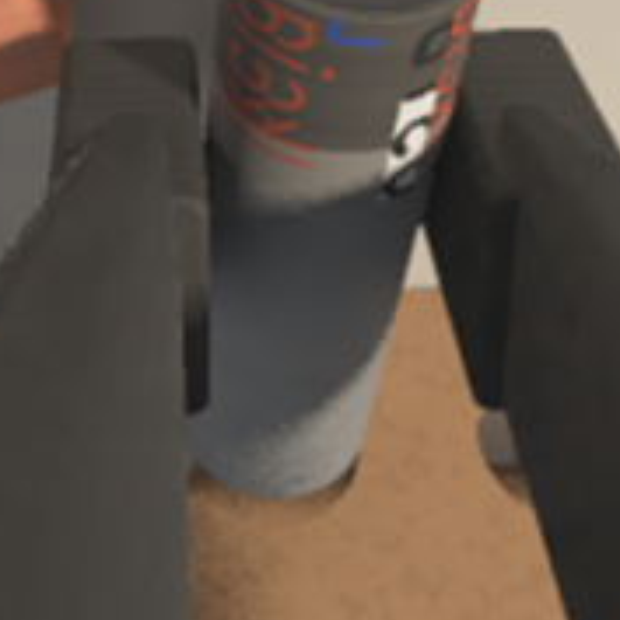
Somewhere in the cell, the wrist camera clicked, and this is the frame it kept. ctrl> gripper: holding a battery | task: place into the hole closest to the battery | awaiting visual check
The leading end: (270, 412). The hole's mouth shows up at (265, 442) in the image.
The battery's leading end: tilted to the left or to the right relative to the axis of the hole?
left
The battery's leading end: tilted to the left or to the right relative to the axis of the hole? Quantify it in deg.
left, 4°
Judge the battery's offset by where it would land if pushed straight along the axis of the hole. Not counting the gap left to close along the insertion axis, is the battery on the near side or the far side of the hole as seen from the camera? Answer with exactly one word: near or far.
near
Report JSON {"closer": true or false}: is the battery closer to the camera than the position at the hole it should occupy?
{"closer": true}
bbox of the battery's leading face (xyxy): [177, 332, 364, 499]
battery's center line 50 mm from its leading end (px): (333, 68)
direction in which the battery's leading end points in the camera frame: [-0.03, 0.70, 0.71]
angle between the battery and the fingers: 69°
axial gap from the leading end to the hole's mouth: 8.7 mm
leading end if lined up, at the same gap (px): (268, 398)
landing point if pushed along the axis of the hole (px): (267, 456)
